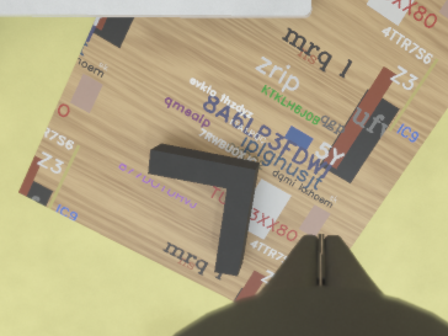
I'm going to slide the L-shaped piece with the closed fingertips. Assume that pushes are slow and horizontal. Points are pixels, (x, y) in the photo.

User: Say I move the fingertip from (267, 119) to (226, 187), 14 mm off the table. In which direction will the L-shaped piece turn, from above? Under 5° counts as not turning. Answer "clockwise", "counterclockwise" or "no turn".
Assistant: no turn
